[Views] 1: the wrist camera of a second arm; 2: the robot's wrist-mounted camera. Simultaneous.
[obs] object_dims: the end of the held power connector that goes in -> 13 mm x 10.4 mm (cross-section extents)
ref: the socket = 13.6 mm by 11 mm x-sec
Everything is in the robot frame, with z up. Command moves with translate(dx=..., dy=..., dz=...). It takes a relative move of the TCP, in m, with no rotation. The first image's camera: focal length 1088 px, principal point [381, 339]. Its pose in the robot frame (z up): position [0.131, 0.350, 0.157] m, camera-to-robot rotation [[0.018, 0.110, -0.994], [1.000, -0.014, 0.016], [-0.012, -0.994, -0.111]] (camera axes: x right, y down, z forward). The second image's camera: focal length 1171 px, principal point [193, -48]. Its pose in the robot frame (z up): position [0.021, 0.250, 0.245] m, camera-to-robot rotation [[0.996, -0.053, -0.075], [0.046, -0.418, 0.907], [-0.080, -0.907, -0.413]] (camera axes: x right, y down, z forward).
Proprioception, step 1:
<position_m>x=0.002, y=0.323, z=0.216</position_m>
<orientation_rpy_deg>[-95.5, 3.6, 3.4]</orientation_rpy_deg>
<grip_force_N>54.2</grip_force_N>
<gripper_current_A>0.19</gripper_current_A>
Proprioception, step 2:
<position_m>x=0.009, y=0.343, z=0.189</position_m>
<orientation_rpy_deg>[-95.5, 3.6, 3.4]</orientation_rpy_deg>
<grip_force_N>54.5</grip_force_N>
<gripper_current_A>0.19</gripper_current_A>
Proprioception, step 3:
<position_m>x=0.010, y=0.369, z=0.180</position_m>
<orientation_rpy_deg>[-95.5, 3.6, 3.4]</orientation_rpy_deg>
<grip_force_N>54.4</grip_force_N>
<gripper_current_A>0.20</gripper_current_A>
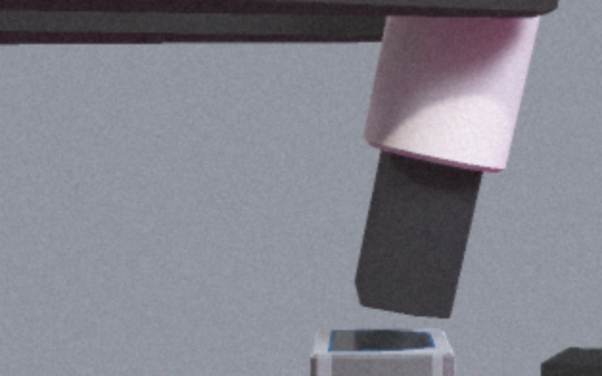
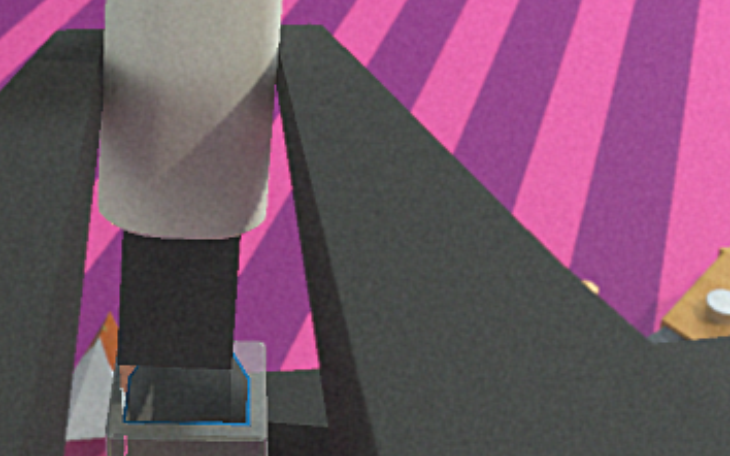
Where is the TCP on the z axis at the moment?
0.180
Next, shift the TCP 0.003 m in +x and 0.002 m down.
translate(dx=0.003, dy=0.000, dz=-0.002)
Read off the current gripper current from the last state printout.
0.20 A
